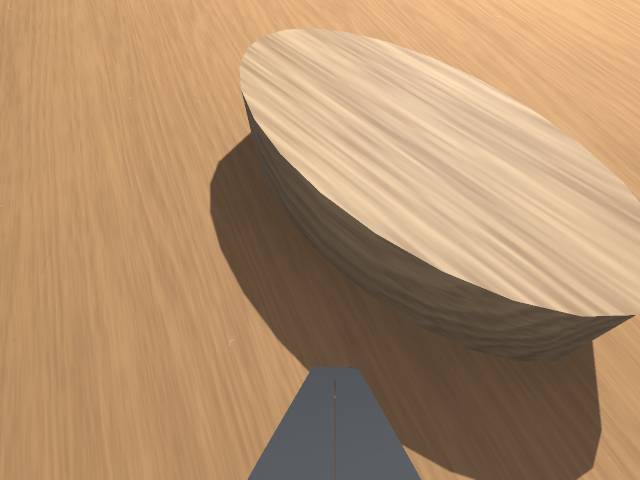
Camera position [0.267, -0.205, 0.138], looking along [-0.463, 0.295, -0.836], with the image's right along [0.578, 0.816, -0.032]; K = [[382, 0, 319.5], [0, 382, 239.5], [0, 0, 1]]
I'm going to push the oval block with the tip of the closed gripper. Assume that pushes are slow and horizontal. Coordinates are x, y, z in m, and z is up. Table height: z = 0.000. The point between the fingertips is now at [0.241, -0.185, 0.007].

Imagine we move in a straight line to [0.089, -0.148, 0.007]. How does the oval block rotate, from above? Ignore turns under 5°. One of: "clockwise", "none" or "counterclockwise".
none

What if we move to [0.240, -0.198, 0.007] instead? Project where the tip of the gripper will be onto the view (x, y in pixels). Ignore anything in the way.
[301, 392]
